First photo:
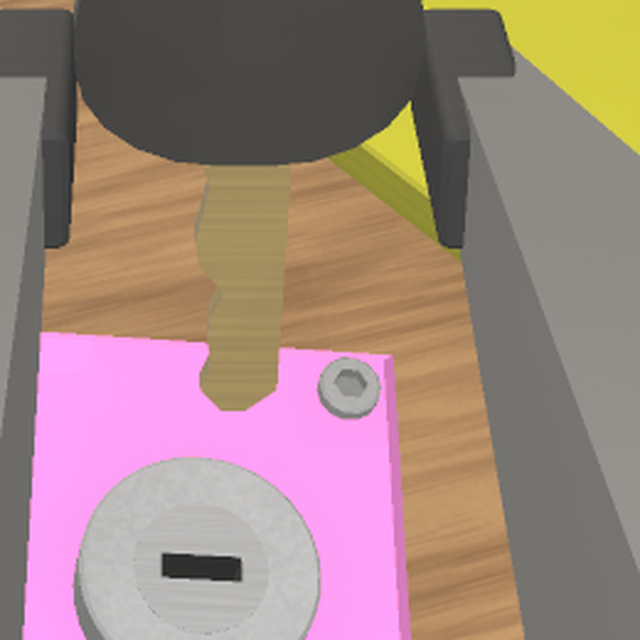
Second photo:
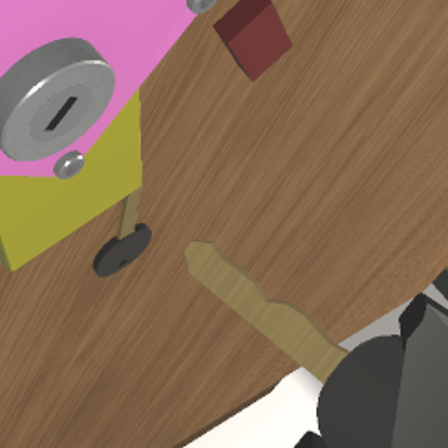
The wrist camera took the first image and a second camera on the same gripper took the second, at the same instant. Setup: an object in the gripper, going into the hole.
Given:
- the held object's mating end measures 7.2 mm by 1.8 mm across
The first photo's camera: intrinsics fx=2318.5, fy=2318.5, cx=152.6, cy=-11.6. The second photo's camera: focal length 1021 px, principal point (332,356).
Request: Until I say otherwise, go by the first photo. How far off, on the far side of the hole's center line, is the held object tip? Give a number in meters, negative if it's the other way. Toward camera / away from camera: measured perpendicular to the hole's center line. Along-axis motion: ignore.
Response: 0.0003
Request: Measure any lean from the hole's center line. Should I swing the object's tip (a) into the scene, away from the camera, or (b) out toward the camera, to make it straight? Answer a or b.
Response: a
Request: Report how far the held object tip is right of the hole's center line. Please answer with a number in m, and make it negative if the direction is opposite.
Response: -0.0020
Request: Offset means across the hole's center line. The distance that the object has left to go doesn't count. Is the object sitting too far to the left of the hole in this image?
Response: Yes
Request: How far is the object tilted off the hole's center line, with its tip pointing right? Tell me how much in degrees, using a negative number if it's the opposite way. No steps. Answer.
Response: 9.0
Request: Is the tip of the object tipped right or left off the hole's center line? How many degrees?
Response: 9.0 deg right
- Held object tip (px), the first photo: (233,401)
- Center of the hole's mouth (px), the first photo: (201,567)
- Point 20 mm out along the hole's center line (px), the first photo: (232,476)
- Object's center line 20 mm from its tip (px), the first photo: (239,253)
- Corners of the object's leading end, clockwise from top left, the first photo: (220,392), (245,392), (246,410), (220,410)
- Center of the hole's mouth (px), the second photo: (61,113)
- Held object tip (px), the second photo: (189,244)
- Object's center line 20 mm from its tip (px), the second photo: (281,320)
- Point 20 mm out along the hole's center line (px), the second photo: (133,198)
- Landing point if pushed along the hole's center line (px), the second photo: (70,106)
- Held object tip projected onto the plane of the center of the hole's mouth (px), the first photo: (182,558)
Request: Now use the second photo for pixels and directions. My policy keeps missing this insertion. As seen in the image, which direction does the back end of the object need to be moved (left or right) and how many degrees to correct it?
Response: Left, 9.6 degrees
